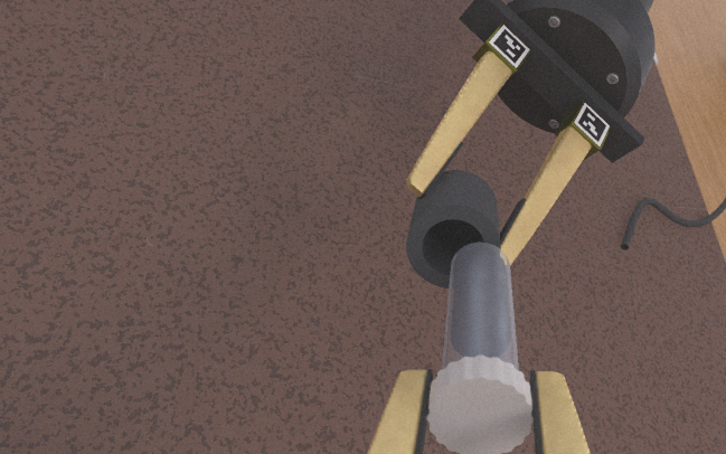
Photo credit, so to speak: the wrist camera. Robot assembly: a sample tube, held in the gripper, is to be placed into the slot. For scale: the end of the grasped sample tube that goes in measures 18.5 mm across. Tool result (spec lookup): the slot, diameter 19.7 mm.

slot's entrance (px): [453, 247]
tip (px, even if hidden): [480, 266]
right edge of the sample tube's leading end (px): [507, 267]
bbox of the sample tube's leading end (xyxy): [454, 243, 507, 288]
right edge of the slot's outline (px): [484, 248]
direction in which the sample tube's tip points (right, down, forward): [0.02, -0.40, 0.92]
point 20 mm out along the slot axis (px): [451, 281]
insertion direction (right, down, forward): [0.01, -0.37, 0.93]
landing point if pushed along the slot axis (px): [480, 263]
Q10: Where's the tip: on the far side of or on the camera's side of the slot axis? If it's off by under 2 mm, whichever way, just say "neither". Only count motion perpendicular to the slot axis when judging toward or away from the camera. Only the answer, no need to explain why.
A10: far side
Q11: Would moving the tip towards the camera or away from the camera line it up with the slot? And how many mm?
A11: 5.3 mm towards
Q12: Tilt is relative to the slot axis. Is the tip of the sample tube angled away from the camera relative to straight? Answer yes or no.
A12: no
